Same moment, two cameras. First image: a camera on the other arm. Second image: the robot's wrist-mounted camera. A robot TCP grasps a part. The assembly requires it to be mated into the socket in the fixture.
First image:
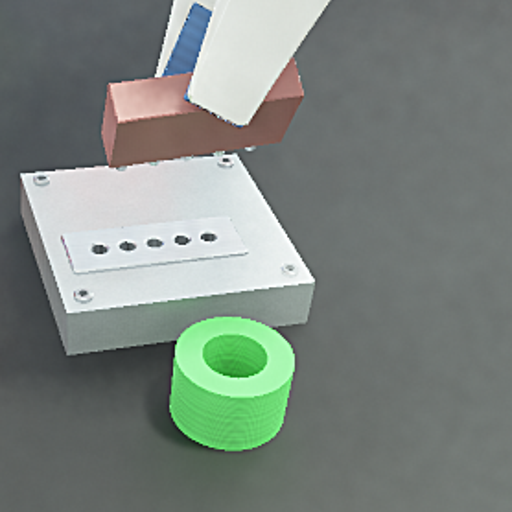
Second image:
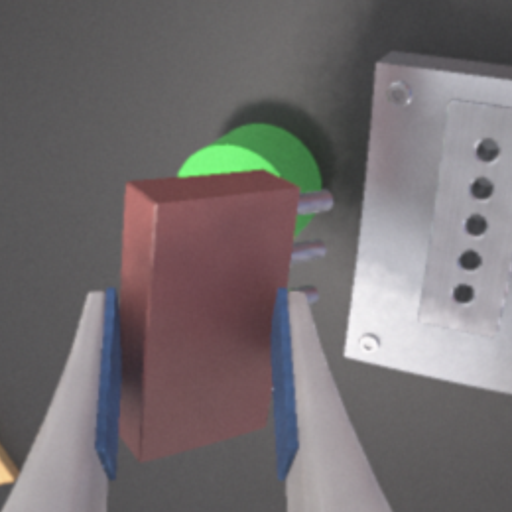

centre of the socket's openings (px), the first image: (154, 242)
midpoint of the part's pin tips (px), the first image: (186, 155)
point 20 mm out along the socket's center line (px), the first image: (159, 180)
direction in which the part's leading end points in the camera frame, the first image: [-0.12, 0.23, 0.97]
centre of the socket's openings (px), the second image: (475, 226)
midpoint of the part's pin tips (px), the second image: (312, 294)
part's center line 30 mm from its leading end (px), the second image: (140, 330)
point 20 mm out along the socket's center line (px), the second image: (461, 269)
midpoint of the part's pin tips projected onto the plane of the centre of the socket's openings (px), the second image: (376, 205)
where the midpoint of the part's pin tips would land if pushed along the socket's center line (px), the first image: (173, 288)
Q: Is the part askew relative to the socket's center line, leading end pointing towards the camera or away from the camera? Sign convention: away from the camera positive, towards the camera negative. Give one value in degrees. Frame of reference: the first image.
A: 33
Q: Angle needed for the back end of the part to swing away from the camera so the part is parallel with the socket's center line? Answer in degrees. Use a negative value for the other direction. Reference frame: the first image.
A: 33
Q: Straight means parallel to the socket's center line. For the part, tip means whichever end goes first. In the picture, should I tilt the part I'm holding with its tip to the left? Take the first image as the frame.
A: No
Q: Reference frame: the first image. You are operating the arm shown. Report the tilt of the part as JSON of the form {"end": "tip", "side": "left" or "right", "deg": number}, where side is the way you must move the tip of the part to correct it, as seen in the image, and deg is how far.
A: {"end": "tip", "side": "right", "deg": 5}
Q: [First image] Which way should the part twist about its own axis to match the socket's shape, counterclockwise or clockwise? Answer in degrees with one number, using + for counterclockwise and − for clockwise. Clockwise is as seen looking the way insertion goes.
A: 0
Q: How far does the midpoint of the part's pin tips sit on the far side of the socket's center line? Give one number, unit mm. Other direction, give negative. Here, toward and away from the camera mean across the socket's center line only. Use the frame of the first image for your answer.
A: -20
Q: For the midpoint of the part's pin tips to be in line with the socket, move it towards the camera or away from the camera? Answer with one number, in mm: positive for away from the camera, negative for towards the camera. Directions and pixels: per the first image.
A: 20
